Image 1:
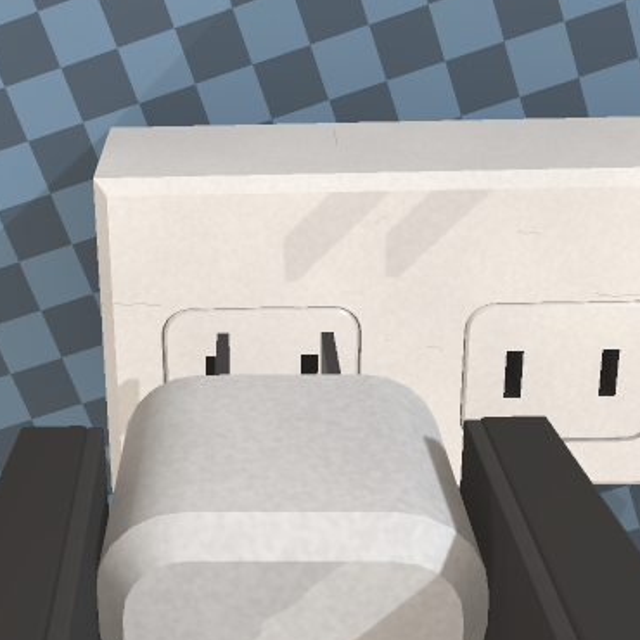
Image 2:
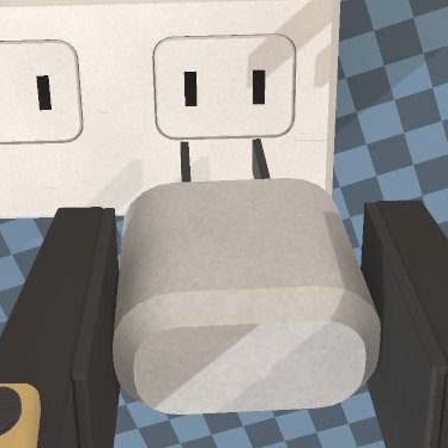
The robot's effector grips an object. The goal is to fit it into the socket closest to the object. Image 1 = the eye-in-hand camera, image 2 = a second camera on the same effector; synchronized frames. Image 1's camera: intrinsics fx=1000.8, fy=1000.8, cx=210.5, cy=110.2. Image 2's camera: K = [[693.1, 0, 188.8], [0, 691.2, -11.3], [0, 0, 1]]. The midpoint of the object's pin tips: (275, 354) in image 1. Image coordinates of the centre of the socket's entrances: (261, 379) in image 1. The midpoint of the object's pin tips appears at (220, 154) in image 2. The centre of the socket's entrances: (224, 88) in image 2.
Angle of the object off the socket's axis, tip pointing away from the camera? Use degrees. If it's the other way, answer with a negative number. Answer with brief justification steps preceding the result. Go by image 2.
If it were straight, the object would be seen about 31° from end-on
It's seen about 33° from end-on
Its tail end leans 33 - 31 = 2° farther from the camera, so its tip points closer to the camera
Final answer: -2

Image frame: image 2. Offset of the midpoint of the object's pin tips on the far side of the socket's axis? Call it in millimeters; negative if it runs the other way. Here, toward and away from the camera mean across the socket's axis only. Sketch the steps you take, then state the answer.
Image 2: tip at (220, 154), socket at (224, 88)
Image 1: tip at (275, 354), socket at (261, 379)
Let g be the gap along the axis, d the offset away from image 2's camera, and s the offset to the right in image 2
s ≈ -2.2 mm
In image 2 it looks 11.5 mm out along the axis: 0.44 g + 0.9 d + 0.02 s = 11.5
In image 1 it looks -2.9 mm out along the axis: 0.52 g - 0.85 d + 0.03 s = -2.9
Solving: g = 8.6 mm, d = 8.6 mm
Final answer: 8.6

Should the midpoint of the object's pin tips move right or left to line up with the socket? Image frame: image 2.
Right

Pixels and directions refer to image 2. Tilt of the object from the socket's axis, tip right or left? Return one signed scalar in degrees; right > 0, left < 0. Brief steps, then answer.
Tip at (220, 154)
30 mm back along its center line: (237, 275)
If it were straight, that would be at (231, 270)
The difference has a component of 4.7 px right
At about 7.3 px/mm, that's 4.7 / 7.3 = 0.6 mm
Its tail end leans asin(0.6 / 30) = 1° that way, so its tip points left
Final answer: -1

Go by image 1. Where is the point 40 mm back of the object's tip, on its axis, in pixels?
(289, 585)

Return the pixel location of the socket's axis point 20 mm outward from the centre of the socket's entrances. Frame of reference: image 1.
(269, 472)

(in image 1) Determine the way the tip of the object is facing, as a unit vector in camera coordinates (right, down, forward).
[0.03, -0.26, 0.97]

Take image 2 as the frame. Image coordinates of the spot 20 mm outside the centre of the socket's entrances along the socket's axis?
(232, 143)

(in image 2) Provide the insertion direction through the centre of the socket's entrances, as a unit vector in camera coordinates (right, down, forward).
[-0.01, -0.30, 0.95]

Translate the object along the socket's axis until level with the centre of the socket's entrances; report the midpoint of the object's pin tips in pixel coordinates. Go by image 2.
(218, 130)

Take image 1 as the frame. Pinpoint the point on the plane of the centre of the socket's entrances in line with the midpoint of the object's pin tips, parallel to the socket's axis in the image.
(271, 320)
